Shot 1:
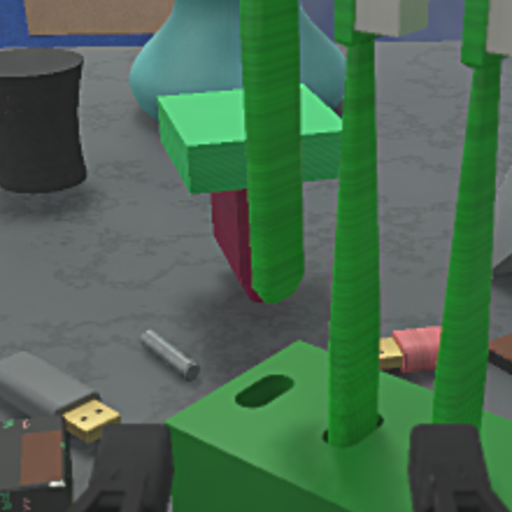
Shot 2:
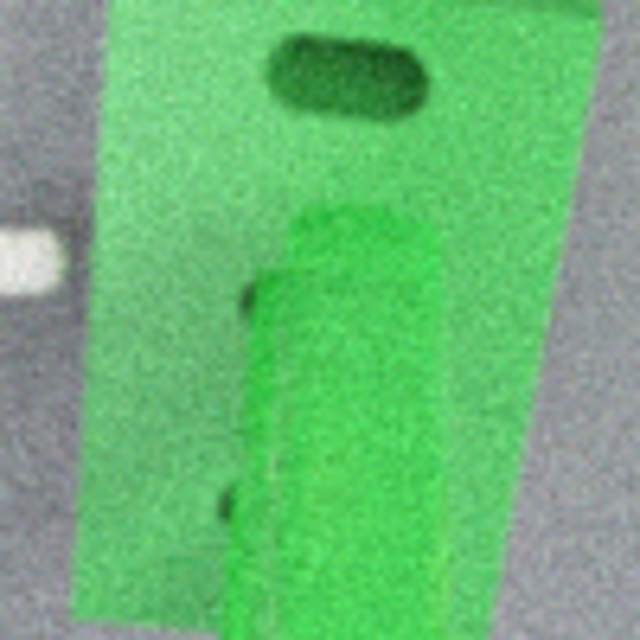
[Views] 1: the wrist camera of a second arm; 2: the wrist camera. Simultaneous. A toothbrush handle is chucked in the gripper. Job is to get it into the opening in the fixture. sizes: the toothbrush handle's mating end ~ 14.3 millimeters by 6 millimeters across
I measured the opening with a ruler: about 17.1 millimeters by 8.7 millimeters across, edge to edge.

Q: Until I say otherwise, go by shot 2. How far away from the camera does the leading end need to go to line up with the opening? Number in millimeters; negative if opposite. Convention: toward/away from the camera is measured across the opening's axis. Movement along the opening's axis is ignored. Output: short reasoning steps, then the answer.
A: Shot 2: leading end at (364, 221), opening at (347, 79)
Shot 1: leading end at (279, 296), opening at (264, 390)
Let g be the gap along the axis, d the offset away from shot 2's camera, and s the offset to the right in shot 2
s ≈ 2.0 mm
In shot 2 it looks 12.8 mm out along the axis: 0.39 g + 0.92 d - 0.01 s = 12.8
In shot 1 it looks 20.9 mm out along the axis: 0.85 g - 0.31 d + 0.42 s = 20.9
Solving: g = 24.8 mm, d = 3.4 mm
Answer: -3.4
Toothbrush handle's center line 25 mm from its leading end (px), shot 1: (275, 188)
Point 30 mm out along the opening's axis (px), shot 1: (260, 274)
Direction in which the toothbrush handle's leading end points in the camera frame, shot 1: [0.02, 0.85, 0.53]
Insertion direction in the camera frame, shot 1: [0.01, 0.84, 0.54]
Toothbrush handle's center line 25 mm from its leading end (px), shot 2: (362, 348)
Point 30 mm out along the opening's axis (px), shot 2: (342, 211)
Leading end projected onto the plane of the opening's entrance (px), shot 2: (366, 113)
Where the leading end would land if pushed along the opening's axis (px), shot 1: (281, 391)
